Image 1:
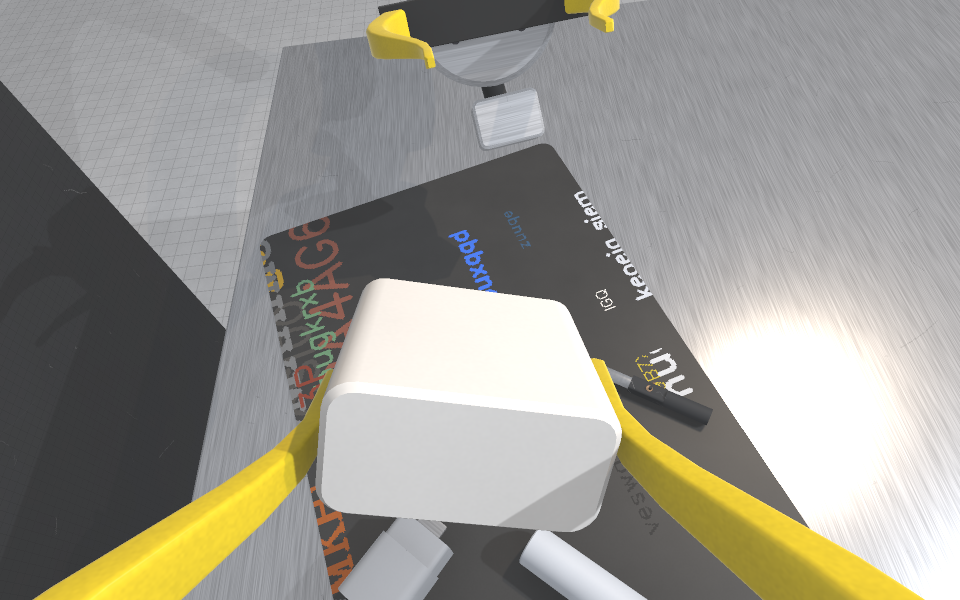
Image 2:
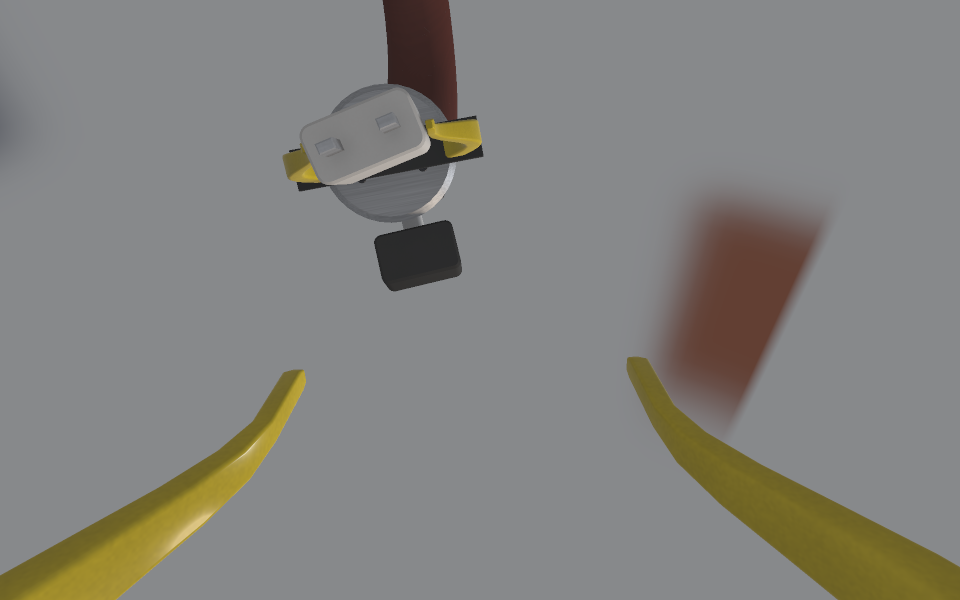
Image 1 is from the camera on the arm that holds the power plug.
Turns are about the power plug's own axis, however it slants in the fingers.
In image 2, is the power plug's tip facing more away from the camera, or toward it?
Toward
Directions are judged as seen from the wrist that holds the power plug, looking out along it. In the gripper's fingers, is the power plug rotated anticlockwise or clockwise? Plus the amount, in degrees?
Clockwise, 11°
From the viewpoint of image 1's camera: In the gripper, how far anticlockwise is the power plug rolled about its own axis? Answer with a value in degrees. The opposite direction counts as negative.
-11
